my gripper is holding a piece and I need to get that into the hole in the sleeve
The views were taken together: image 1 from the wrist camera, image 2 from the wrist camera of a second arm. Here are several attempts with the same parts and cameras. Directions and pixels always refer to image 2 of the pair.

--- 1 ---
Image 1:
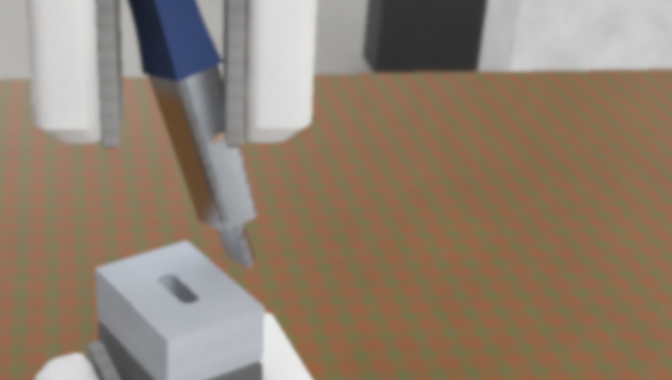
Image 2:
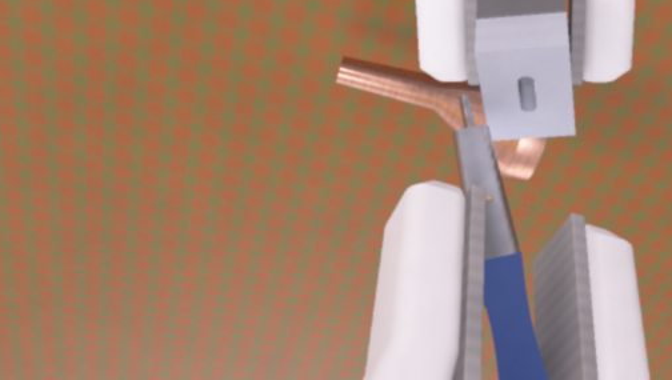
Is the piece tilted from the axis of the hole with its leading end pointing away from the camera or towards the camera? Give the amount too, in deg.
13 degrees towards
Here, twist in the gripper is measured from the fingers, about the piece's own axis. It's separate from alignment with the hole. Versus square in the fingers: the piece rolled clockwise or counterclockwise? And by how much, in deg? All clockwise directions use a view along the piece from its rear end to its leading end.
28 degrees counterclockwise
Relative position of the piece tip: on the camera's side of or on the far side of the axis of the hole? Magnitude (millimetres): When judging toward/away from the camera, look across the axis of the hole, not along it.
1.0 mm to the far side
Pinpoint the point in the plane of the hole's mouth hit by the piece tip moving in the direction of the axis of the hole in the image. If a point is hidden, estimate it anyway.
[465, 100]

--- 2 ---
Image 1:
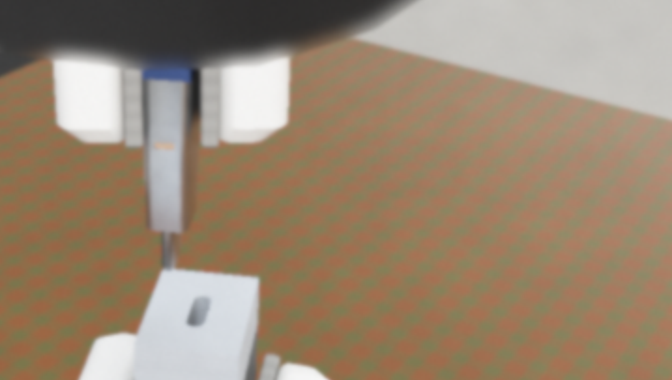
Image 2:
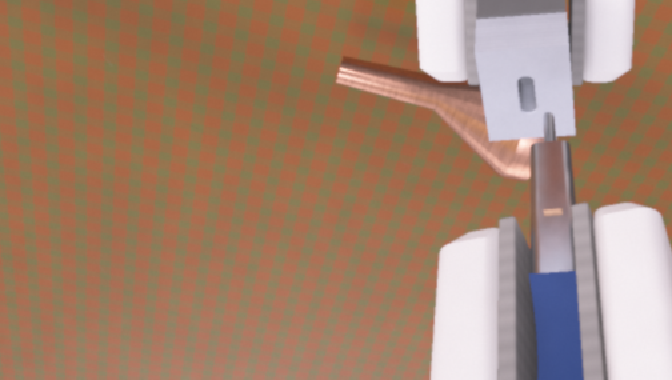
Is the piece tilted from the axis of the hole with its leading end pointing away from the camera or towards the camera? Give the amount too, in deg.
3 degrees towards
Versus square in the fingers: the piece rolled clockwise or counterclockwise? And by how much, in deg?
11 degrees clockwise
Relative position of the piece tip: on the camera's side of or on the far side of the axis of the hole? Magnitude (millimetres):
1.6 mm to the camera's side
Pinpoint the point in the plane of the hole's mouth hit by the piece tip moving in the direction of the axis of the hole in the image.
[547, 84]

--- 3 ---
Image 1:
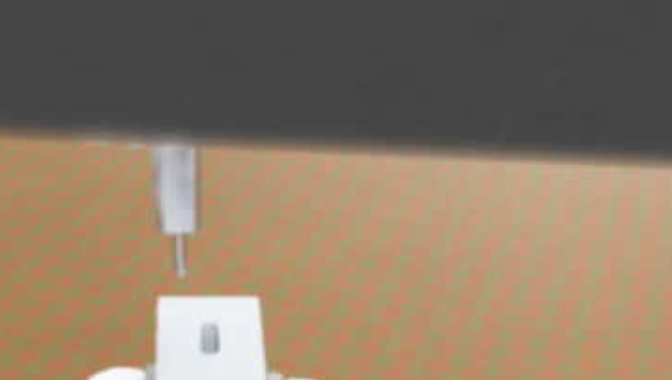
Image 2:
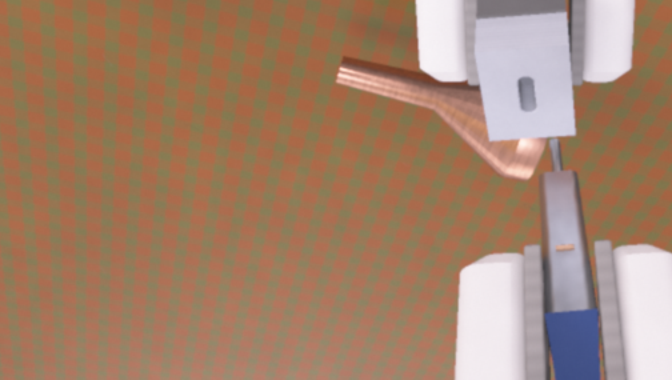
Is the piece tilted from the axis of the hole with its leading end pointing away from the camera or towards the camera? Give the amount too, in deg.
8 degrees towards
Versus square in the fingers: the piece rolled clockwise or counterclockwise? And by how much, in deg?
0 degrees
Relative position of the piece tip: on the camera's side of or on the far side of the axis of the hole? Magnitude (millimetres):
1.2 mm to the far side
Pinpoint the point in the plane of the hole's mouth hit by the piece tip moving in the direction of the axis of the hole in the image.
[552, 101]
